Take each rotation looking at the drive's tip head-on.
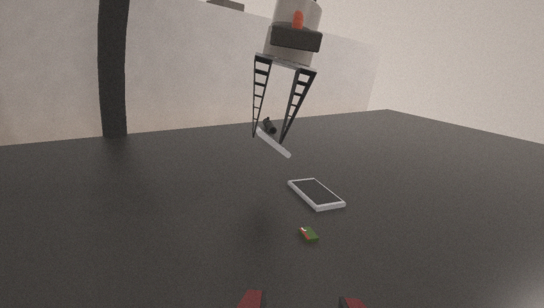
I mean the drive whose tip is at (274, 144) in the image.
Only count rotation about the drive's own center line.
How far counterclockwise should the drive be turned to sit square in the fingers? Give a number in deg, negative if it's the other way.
+24
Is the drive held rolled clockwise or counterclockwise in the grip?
Clockwise
